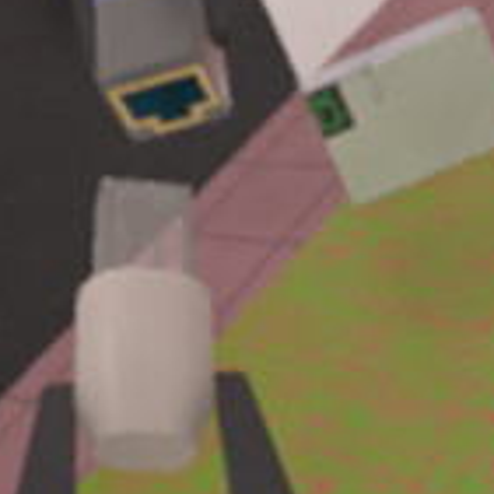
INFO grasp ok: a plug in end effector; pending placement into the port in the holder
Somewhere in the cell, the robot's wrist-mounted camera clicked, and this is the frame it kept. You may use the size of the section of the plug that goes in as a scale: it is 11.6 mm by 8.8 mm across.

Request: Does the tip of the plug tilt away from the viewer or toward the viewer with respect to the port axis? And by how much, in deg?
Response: toward, 1°

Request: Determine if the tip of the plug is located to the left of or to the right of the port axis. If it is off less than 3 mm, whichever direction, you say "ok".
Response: left

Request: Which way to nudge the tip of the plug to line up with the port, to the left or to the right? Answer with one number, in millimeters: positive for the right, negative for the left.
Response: +4

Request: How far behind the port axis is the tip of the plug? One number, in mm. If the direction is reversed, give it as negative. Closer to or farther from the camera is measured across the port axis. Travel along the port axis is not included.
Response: -2

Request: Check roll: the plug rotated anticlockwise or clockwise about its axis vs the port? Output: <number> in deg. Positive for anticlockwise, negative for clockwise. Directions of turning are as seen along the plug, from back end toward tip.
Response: -30
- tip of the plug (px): (143, 196)
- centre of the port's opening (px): (164, 97)
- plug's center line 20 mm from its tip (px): (144, 335)
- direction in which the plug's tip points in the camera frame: [0.01, -0.69, 0.72]
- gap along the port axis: 19 mm
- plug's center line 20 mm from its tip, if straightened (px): (151, 333)
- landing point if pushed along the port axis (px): (137, 89)
